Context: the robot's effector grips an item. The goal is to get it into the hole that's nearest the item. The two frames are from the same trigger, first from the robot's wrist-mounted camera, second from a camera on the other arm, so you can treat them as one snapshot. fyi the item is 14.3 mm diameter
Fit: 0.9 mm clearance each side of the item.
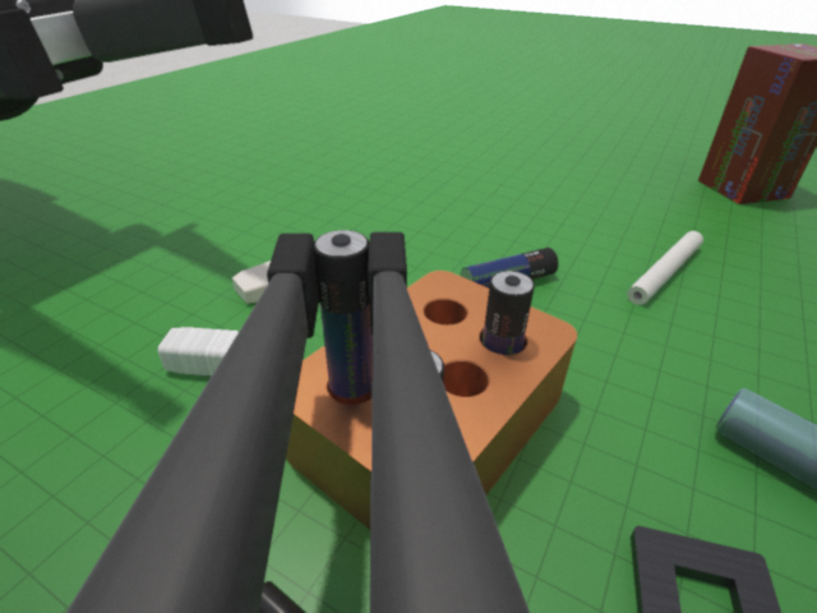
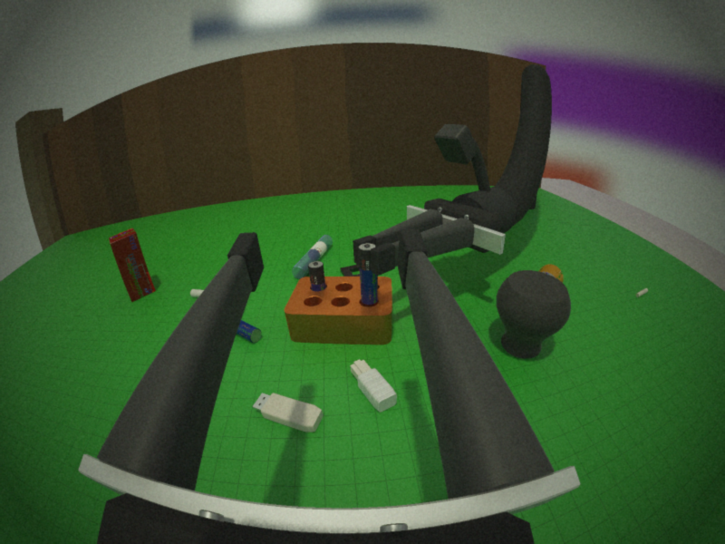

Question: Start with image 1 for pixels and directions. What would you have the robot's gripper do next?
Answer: It's lined up and straight, so slide it straight in.
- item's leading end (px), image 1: (351, 382)
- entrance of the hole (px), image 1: (353, 384)
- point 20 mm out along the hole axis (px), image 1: (350, 336)
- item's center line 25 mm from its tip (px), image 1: (347, 319)
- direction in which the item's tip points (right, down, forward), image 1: [-0.01, 0.80, 0.60]
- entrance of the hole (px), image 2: (368, 301)
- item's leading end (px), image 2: (369, 300)
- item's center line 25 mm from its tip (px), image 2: (368, 274)
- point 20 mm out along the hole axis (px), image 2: (368, 281)
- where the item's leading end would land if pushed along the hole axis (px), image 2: (369, 301)
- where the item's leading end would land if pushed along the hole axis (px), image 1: (352, 385)
